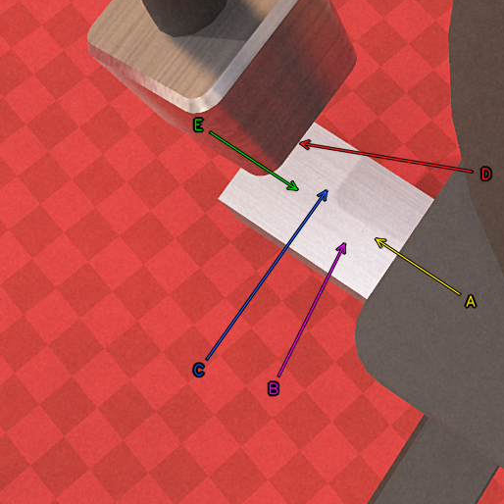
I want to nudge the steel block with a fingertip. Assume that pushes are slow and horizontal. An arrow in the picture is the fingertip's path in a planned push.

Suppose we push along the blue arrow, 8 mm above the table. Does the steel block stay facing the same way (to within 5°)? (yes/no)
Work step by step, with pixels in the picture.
The push goes from (206, 359) to (326, 191).
In the picture, it goes mostly up.
The center of mass is at (332, 212). Projected to the push's height, it's at (333, 216).
The push's line passes left of the center of mass.
Pushing up, left of the center of mass, turns it clockwise.
Answer: no
